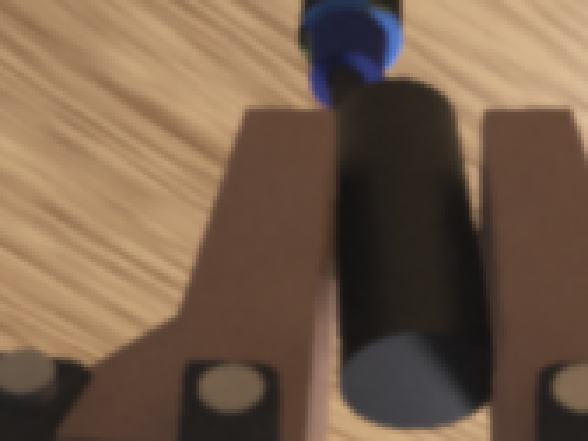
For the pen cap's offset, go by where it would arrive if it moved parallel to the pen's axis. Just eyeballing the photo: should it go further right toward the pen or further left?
It should go further left.
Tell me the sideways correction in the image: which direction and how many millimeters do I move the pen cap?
Left, 6 mm
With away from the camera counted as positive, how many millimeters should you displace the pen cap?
1 mm
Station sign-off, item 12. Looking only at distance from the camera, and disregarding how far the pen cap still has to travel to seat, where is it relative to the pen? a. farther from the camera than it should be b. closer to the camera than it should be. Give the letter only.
b
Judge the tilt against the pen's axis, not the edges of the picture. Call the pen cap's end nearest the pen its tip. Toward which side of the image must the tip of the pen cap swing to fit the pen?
Right
